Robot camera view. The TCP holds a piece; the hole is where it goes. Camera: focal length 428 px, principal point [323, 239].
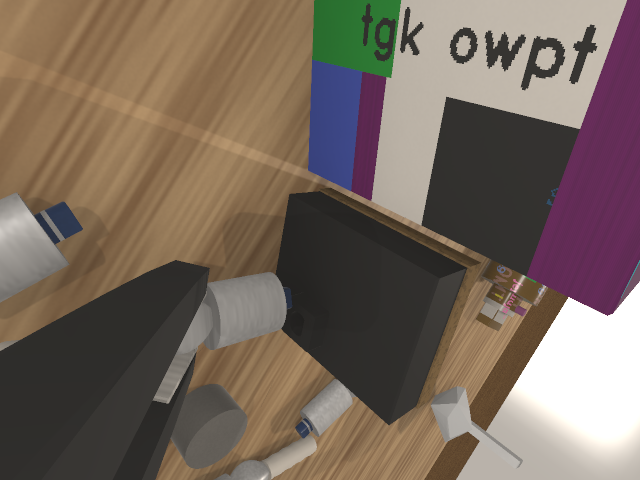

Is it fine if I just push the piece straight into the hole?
Not yet. Swing the piece's tail end 2.5° toward the bottom of the picture and 2.2° away from the viewer, pivoting on its tip. Roll it 27.5° clockwise, as seen from its tail end. Move the piece 9.0 mm toward the bottom of the picture. Then guide it straight in.
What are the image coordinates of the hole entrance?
[297, 324]
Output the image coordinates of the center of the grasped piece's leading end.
[287, 297]
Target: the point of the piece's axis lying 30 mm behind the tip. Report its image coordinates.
[203, 317]
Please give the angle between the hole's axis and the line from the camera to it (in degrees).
53.6°
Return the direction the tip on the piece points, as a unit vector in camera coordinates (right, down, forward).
[0.71, -0.09, 0.70]
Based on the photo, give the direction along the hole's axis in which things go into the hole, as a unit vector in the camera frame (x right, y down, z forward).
[0.72, -0.14, 0.68]
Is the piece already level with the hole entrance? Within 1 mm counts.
Yes
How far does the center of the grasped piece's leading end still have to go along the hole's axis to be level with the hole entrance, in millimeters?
0.6 mm
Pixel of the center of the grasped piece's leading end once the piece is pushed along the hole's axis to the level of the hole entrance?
[289, 297]
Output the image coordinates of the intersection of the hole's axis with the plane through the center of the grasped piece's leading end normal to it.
[296, 324]
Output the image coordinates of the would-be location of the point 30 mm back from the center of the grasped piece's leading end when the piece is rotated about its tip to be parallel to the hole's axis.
[203, 323]
